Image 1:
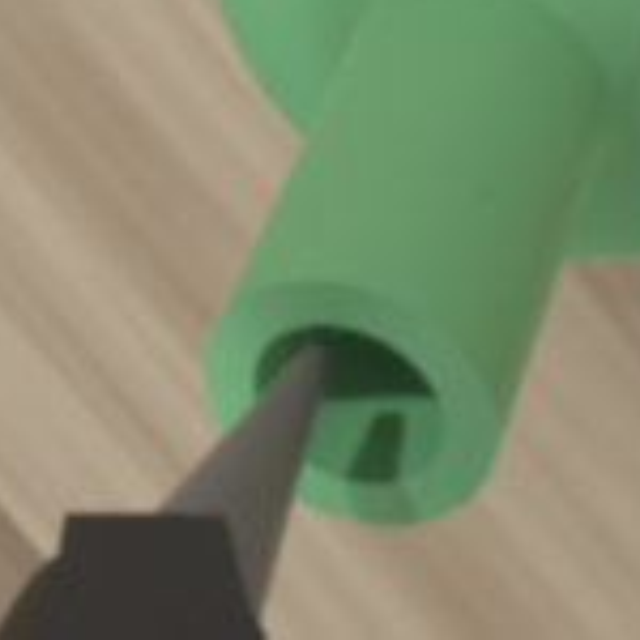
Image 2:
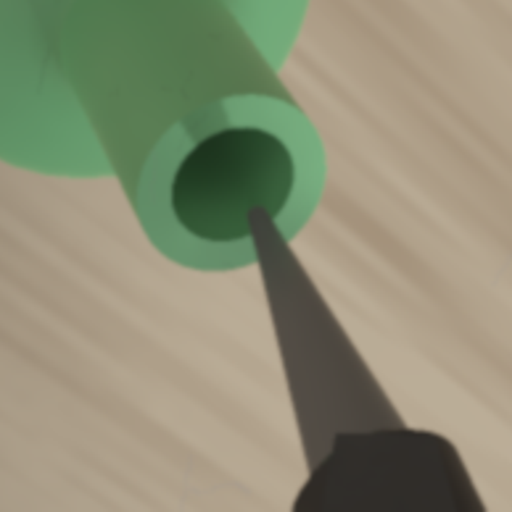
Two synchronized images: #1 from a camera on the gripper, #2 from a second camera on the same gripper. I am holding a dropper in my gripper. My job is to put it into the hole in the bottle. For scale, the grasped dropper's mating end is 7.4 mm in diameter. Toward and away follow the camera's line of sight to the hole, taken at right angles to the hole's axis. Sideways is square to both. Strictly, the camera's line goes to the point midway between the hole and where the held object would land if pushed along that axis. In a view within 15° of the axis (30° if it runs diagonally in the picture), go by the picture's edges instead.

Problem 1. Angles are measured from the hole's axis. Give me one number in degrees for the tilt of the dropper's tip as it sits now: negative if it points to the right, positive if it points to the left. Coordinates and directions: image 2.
-6°

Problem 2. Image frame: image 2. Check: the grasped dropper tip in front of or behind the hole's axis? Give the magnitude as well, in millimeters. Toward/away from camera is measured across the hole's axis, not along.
3.0 mm behind

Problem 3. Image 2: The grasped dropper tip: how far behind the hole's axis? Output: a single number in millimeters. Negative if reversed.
3.0

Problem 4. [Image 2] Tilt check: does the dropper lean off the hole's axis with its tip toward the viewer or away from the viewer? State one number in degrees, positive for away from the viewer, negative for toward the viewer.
-11

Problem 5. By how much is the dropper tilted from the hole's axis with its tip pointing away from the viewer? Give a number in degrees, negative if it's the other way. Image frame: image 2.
-11

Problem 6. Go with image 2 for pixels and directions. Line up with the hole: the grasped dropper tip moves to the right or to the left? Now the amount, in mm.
0.3 mm left
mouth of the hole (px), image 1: (347, 405)
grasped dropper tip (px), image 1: (314, 359)
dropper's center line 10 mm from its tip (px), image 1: (253, 471)
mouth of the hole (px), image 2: (233, 184)
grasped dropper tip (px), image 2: (256, 213)
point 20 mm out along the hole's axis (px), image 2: (330, 344)
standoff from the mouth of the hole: 0.3 mm
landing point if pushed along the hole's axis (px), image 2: (255, 211)
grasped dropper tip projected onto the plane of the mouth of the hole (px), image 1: (316, 354)
